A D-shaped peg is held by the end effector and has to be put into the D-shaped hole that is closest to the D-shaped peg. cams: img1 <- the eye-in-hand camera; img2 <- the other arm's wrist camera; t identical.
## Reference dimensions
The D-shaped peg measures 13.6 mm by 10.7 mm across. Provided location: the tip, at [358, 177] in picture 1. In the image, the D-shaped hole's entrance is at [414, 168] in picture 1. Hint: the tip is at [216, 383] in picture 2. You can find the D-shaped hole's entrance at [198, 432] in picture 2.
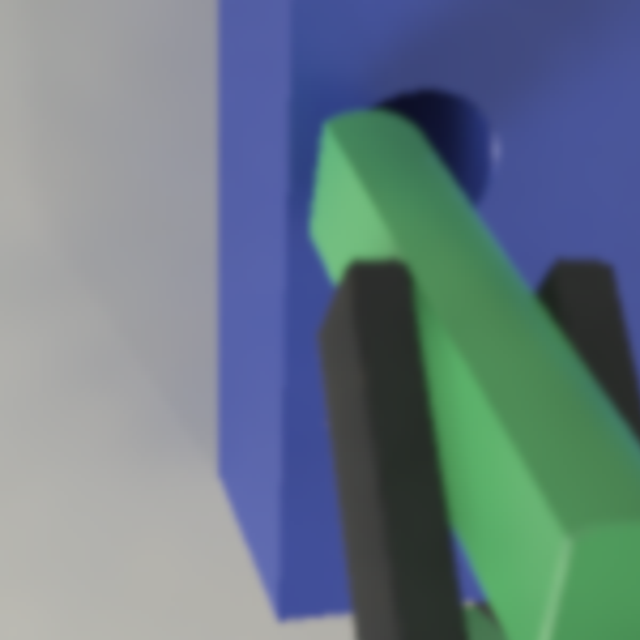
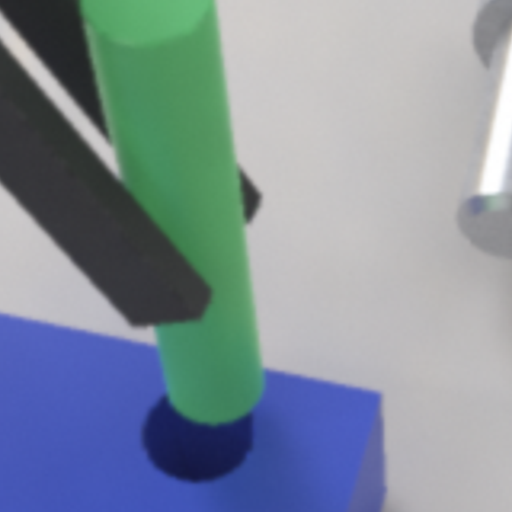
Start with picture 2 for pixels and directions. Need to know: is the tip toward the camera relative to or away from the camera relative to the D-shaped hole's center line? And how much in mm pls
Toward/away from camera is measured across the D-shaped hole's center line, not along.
Away, 5.1 mm
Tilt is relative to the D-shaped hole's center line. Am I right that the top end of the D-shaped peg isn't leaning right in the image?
No
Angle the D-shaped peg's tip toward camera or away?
away
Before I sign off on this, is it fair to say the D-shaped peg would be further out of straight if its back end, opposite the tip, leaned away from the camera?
Yes
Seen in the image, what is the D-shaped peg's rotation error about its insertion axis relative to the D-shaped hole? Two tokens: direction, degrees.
clockwise 5
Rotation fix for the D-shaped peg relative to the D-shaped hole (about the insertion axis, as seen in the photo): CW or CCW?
CCW
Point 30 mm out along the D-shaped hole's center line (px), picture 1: [530, 306]
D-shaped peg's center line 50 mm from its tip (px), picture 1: [519, 454]
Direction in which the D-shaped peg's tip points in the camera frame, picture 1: [0.01, -0.50, 0.87]
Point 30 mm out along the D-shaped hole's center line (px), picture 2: [166, 311]
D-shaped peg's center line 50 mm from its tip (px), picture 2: [170, 127]
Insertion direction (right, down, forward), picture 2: [0.00, 0.41, 0.91]
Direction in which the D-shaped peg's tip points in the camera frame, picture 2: [-0.01, 0.47, 0.89]
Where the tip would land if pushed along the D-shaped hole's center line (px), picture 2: [218, 395]
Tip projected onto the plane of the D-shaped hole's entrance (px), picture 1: [348, 165]
